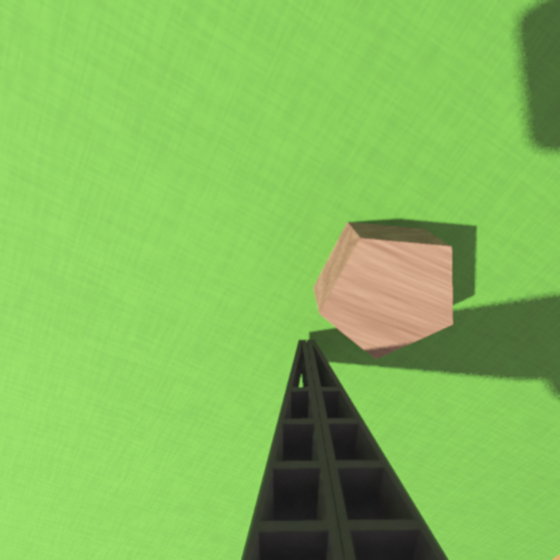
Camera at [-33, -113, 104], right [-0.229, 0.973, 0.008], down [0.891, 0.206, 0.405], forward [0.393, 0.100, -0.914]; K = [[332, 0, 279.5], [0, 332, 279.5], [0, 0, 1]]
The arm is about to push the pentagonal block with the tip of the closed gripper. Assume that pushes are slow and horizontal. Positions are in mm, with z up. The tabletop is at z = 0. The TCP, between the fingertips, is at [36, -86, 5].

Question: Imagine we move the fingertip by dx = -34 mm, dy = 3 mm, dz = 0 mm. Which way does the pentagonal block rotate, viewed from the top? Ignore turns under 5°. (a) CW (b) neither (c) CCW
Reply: a
